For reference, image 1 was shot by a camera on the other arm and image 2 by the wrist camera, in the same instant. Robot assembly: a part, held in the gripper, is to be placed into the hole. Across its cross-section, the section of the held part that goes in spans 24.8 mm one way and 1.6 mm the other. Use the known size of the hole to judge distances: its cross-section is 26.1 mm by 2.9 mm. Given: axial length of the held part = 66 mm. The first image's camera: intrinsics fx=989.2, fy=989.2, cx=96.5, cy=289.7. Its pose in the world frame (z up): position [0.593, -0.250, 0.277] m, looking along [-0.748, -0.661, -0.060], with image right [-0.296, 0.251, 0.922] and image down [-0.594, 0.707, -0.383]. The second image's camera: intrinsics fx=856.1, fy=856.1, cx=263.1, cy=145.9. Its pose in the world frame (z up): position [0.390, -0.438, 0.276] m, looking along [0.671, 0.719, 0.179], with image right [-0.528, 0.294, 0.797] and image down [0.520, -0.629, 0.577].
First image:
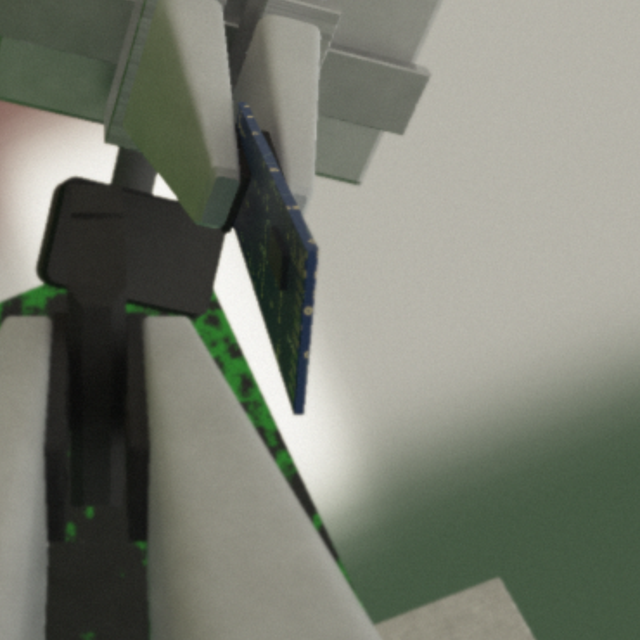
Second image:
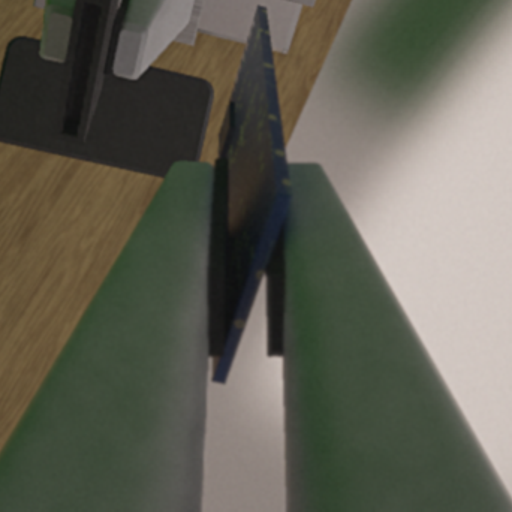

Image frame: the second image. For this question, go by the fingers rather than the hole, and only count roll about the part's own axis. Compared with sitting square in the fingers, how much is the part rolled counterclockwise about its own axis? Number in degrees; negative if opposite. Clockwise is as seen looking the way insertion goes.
-16
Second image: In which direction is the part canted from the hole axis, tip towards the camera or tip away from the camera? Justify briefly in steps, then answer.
If it were straight, the part would be seen about 25° from end-on
It's seen about 21° from end-on
Its rear end leans 25 - 21 = 4° towards the camera, so its tip points away from the camera
Answer: away
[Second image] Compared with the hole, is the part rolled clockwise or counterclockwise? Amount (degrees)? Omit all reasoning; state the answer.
clockwise, 1°
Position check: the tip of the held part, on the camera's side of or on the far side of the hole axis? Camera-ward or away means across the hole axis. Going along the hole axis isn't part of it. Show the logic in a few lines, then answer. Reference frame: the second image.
Tip at (241, 72), hole at (80, 72)
Gap along the axis ≈ 2.0 mm
Pushed straight in, it lands at (241, 67)
Its miss has a component of 38.0 px towards the camera
Scale that way ≈ 5.15 px/mm
Offset = 38.0 / 5.15 = 7.4 mm
Answer: camera's side
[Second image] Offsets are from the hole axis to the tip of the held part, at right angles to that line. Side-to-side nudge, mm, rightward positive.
-27.4 mm
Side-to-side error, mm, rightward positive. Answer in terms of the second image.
27.4 mm
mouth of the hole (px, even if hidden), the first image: (96, 291)
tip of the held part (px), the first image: (305, 336)
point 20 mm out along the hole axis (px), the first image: (96, 217)
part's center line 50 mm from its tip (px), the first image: (251, 195)
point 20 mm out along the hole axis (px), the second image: (58, 127)
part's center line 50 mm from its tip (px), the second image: (246, 219)
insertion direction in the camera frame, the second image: [-0.02, -0.50, 0.86]
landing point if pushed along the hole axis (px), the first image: (308, 345)
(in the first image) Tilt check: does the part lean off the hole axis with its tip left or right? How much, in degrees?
right, 1°
